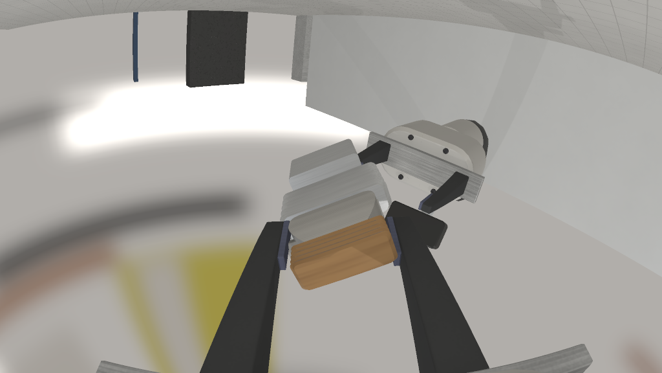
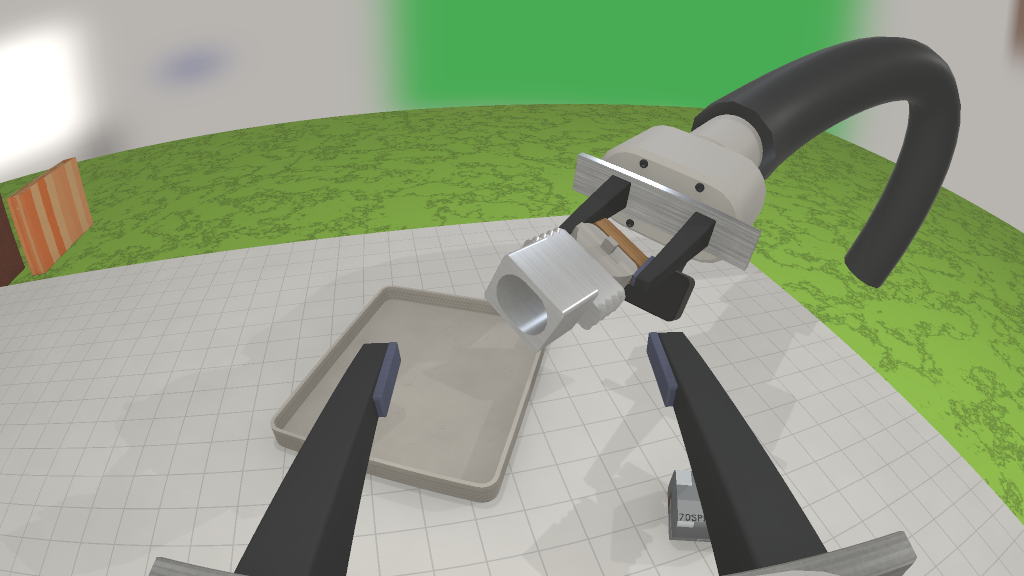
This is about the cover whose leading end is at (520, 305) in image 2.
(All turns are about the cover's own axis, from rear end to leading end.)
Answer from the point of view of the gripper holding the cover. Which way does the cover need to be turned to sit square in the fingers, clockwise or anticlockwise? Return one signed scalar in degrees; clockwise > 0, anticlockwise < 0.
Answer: 18.2
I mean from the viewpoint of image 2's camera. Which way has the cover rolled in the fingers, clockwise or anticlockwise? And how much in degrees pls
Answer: 18.2° clockwise
